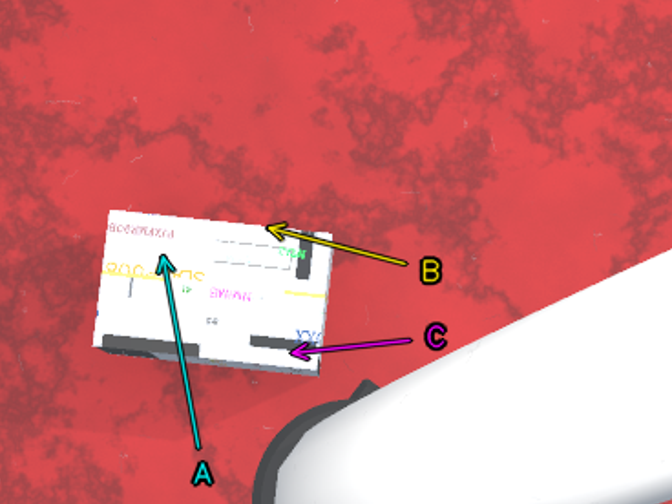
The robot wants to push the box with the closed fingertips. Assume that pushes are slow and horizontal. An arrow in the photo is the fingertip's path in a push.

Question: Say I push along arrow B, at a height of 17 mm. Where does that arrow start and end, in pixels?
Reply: From [405, 263] to [269, 228]

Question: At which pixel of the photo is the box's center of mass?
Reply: [217, 295]

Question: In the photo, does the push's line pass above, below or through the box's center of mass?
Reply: Above it

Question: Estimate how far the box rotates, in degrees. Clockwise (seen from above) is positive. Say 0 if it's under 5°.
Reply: -25
